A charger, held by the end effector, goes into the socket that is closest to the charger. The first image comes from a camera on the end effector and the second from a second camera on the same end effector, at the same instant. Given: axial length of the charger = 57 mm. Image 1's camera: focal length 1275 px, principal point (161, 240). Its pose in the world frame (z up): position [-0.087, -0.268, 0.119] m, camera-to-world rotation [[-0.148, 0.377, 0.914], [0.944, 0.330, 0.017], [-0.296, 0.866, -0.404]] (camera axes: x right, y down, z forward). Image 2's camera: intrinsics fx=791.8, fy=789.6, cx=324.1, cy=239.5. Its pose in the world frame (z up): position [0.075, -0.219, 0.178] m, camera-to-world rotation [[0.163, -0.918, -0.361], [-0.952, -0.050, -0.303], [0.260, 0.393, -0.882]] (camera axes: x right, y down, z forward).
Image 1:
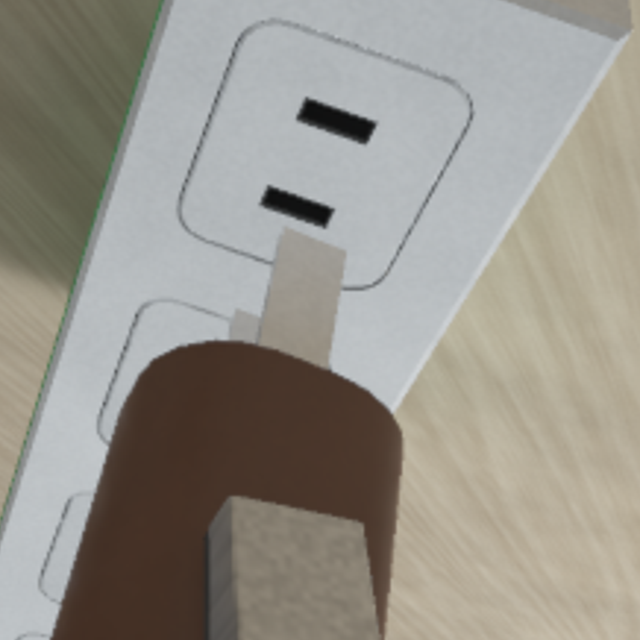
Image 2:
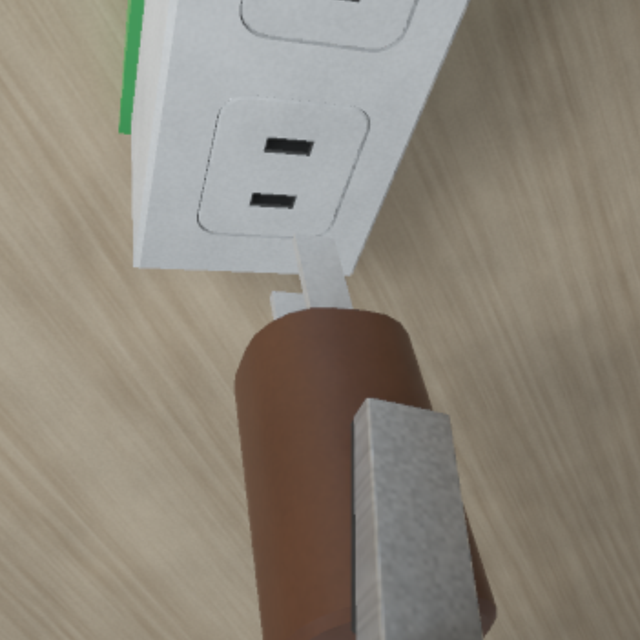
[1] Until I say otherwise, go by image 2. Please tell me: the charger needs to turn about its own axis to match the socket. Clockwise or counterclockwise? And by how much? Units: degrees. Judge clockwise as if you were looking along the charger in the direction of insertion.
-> counterclockwise, 3.8°
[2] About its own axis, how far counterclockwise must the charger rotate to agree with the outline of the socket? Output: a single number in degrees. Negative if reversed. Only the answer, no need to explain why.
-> 3.8
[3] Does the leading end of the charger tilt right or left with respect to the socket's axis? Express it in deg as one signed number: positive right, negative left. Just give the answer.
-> -0.5
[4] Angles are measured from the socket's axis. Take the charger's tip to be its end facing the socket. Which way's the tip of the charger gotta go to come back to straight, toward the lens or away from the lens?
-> Toward
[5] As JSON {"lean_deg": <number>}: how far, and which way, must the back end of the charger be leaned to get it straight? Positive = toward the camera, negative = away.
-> {"lean_deg": -3.4}
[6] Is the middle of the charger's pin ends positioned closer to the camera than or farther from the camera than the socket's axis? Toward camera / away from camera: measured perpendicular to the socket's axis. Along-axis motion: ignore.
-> farther
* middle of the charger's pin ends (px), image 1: (287, 282)
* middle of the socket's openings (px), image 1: (315, 165)
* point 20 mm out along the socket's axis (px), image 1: (291, 287)
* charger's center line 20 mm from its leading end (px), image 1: (254, 447)
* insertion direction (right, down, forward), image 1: [0.21, -0.64, 0.74]
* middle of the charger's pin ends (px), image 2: (300, 266)
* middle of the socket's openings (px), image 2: (280, 174)
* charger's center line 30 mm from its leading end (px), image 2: (336, 431)
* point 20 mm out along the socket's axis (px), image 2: (298, 261)
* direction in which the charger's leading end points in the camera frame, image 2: [-0.17, -0.69, 0.70]
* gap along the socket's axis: 0.020 m
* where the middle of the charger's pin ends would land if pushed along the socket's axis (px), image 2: (282, 178)
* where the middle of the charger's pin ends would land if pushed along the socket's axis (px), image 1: (313, 158)
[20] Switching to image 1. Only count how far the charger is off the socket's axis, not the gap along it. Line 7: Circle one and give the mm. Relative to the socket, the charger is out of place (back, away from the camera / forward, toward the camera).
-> Forward, toward the camera, 1 mm
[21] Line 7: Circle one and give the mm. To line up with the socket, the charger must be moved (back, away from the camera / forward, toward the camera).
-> Back, away from the camera, 1 mm
